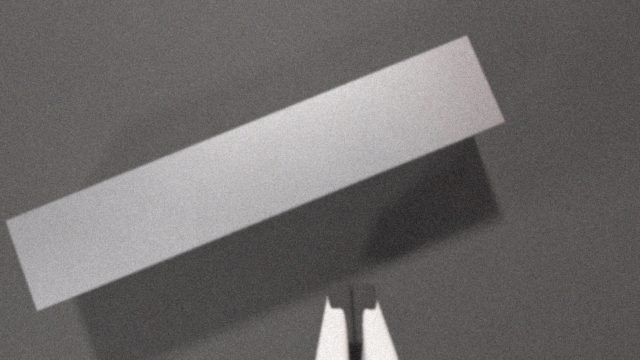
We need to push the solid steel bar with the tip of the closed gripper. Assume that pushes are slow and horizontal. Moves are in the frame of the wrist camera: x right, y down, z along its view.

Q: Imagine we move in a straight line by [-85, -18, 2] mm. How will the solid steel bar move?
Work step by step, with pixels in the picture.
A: The push goes from [350, 295] to [122, 246].
In the picture, it goes mostly left.
The center of mass is at [261, 174].
The push's line passes below the center of mass.
Pushing left, below the center of mass, turns it clockwise.
Answer: It slides, and turns clockwise by about 10° (seen from above).
